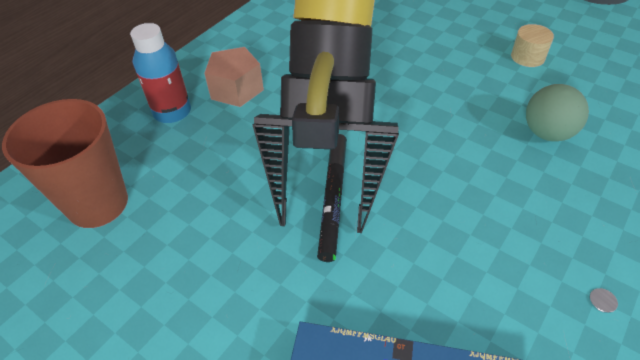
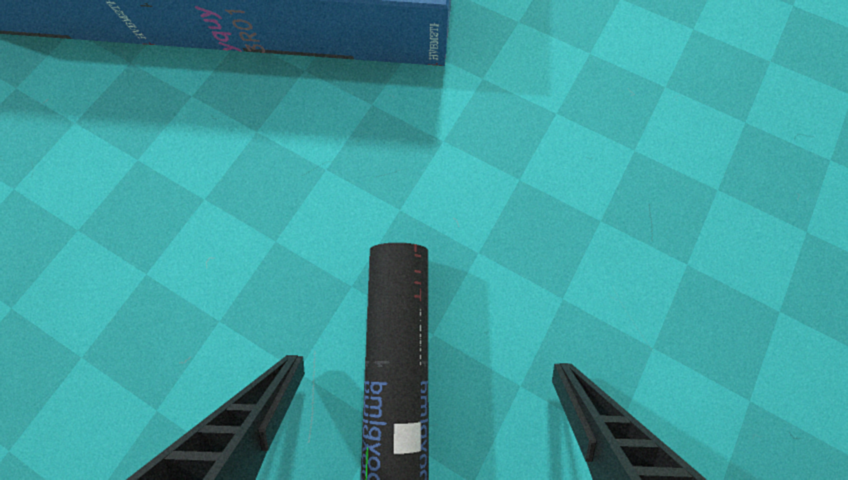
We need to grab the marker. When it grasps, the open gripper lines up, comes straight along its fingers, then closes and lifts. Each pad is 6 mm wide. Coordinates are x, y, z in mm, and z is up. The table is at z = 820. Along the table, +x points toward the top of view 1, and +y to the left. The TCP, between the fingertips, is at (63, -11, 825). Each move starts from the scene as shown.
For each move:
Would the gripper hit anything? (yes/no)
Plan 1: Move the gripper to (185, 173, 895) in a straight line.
yes
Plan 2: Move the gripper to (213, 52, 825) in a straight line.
yes
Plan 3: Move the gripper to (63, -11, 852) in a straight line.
no
